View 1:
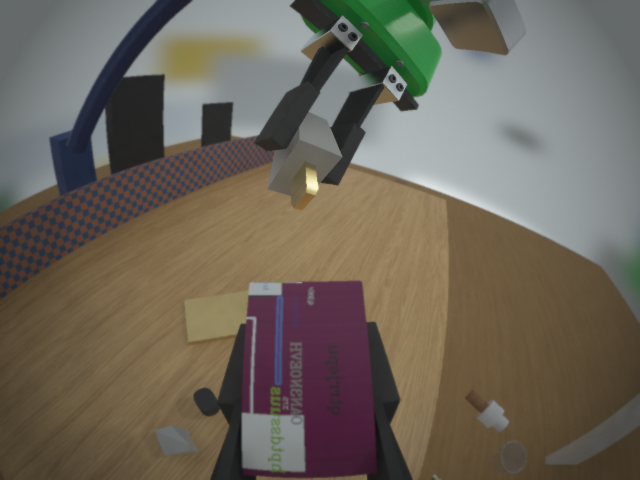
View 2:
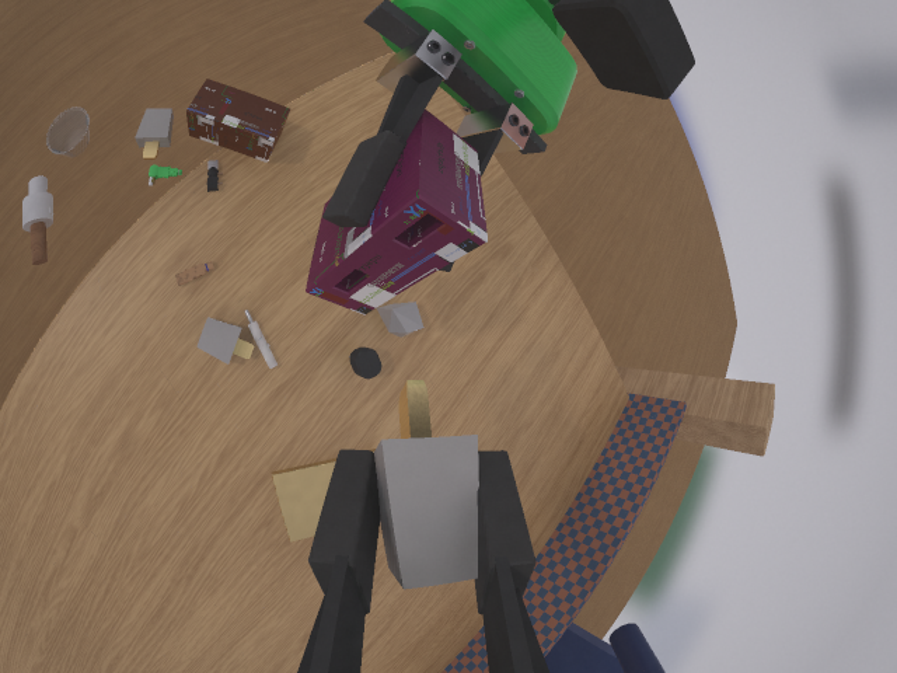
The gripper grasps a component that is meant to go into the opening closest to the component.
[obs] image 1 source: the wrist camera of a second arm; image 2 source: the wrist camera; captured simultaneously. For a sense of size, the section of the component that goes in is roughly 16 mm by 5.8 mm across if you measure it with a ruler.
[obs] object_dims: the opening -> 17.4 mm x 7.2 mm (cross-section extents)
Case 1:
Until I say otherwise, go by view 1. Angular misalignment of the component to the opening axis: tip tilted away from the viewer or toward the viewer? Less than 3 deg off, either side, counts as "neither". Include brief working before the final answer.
Tip at (304, 201)
50 mm back along its center line: (300, 137)
If it were straight, that would be at (305, 141)
The difference has a component of 4.4 px toward the viewer
At about 1.36 px/mm, that's 4.4 / 1.36 = 3.2 mm
Its tail end leans asin(3.2 / 50) = 4° that way, so its tip points away from the viewer
=> Away

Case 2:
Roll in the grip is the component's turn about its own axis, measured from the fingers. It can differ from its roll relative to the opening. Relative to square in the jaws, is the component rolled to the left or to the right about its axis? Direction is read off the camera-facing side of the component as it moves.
Left

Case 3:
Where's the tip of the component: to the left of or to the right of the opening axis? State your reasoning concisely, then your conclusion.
Tip at (304, 201), opening at (321, 296)
Gap along the axis ≈ 50.1 mm
Pushed straight in, it lands at (304, 305)
Its miss has a component of 17.4 px to the left
Scale that way ≈ 2.87 px/mm
Offset = 17.4 / 2.87 = 6.1 mm
=> Left

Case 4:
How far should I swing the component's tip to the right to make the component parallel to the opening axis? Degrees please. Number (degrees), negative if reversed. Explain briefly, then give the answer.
Tip at (304, 201)
50 mm back along its center line: (300, 137)
If it were straight, that would be at (305, 141)
The difference has a component of 4.3 px to the left
At about 1.67 px/mm, that's 4.3 / 1.67 = 2.6 mm
Its tail end leans asin(2.6 / 50) = 3° that way, so its tip points to the right
=> -3

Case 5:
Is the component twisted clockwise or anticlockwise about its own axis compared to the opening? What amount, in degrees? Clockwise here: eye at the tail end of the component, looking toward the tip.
Anticlockwise, 30 deg

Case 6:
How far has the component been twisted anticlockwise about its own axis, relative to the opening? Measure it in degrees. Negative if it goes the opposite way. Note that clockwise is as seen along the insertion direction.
30

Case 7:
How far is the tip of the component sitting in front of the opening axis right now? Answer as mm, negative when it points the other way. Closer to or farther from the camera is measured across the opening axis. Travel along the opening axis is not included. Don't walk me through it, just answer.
-9.0

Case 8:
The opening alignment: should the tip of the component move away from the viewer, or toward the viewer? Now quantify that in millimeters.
Toward, 9.0 mm
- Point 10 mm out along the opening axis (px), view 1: (320, 269)
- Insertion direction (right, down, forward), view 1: [0.03, 0.83, -0.55]
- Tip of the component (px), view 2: (411, 386)
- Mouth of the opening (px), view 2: (418, 232)
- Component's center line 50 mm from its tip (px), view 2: (427, 556)
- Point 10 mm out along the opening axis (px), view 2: (417, 256)
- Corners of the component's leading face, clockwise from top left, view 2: (407, 379), (423, 379), (414, 392), (400, 392)
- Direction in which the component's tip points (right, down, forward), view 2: [-0.11, -0.90, 0.42]
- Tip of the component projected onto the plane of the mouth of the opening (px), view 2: (414, 251)
